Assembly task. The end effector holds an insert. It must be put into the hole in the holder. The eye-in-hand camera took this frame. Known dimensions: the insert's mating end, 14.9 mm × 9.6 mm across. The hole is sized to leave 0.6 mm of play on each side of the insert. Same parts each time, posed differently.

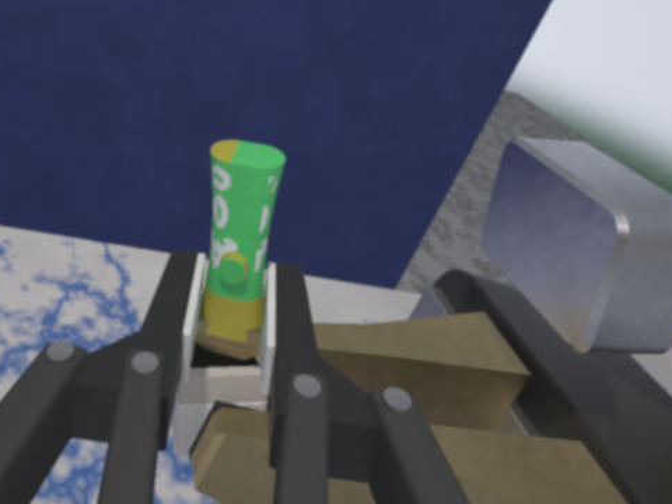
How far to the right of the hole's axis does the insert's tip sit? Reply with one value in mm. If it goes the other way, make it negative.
2
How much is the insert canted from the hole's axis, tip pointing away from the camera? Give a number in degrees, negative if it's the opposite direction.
0.0
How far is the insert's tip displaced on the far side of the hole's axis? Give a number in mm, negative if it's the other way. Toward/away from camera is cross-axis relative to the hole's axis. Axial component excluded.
-1
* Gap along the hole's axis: 2 mm

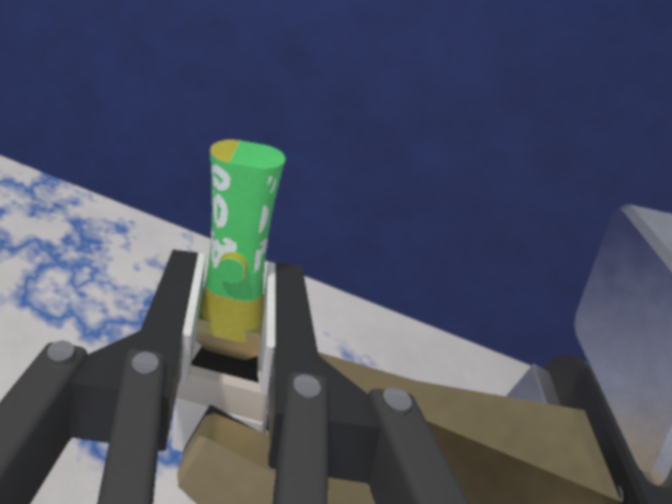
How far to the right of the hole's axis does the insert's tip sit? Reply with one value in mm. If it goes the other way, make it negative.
0
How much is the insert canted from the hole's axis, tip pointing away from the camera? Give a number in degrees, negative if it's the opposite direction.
0.0
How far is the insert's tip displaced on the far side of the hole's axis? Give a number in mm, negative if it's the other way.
0
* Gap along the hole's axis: 3 mm

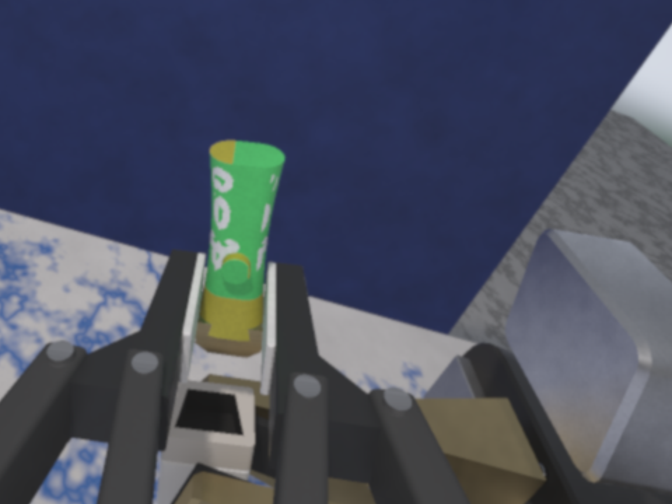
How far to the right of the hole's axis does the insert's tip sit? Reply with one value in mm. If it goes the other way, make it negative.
2
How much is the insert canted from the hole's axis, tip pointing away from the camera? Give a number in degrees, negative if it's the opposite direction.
-1.7
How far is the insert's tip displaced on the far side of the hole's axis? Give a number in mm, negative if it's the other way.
2
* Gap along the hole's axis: 18 mm

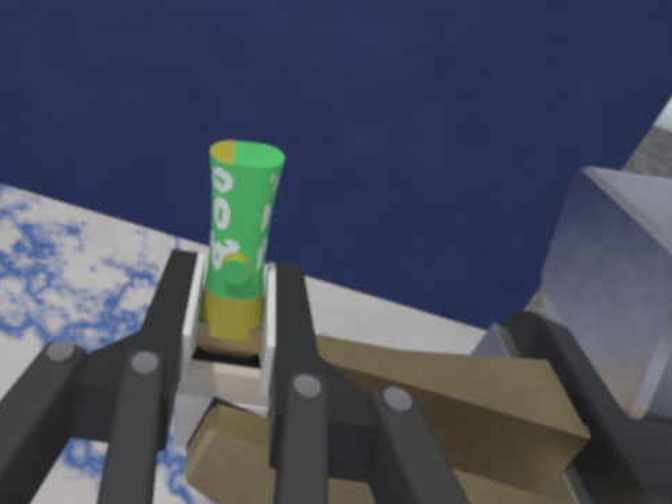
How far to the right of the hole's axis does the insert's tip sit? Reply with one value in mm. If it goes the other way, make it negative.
0
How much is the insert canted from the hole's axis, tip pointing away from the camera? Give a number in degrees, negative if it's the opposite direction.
0.0
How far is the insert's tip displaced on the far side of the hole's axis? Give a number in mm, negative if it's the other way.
0
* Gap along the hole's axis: 0 mm

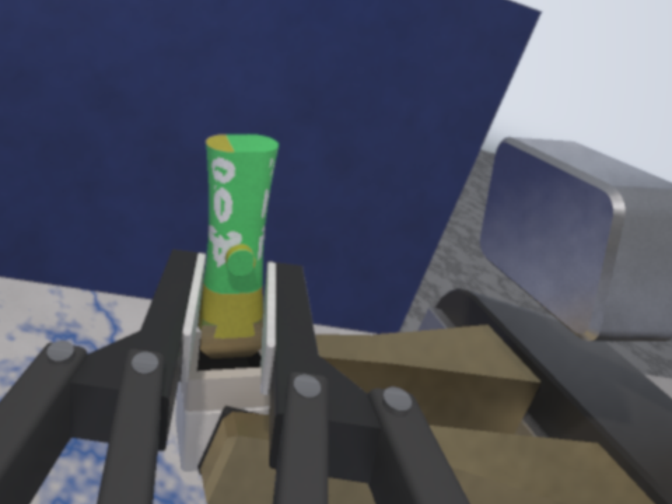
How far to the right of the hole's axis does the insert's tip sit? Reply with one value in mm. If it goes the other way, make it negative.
0
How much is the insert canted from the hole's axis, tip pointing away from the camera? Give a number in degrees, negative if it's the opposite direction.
0.2
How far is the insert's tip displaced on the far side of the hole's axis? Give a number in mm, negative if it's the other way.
0
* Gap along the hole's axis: 1 mm

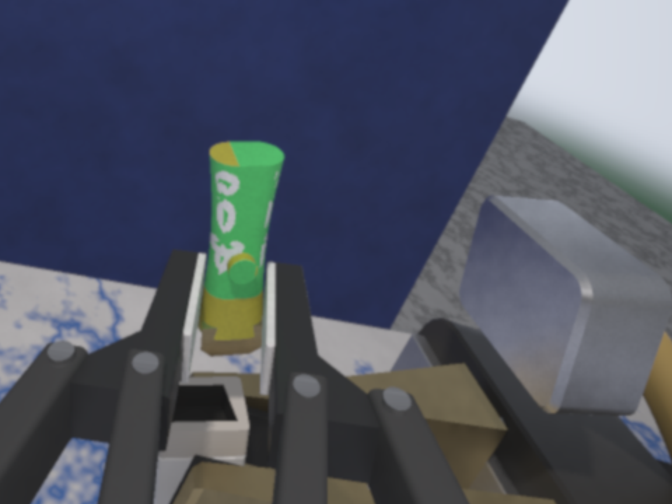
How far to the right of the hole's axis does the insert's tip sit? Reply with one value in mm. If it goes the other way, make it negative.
5
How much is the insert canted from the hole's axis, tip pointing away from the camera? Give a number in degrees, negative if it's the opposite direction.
2.1
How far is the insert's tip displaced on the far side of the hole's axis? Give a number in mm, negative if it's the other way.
-2
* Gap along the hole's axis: 19 mm

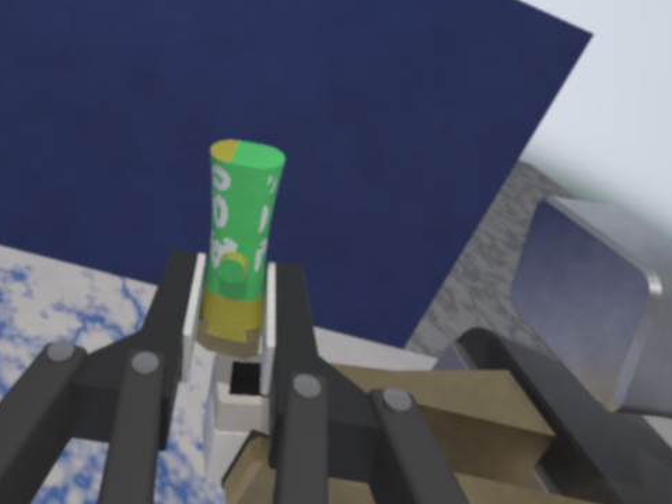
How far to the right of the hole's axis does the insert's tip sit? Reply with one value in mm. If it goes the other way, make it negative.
-8
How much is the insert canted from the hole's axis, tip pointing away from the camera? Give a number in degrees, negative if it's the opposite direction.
4.8
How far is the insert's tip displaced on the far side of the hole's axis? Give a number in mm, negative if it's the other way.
-6
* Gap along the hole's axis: 12 mm
